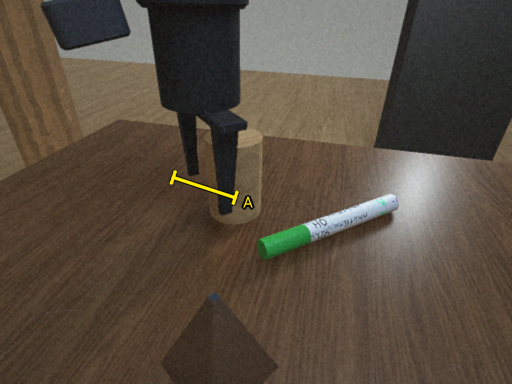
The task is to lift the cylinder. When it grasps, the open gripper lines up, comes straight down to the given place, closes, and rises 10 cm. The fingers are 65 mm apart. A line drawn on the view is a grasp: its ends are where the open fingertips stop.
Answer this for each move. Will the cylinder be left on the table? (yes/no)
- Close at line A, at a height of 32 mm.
yes
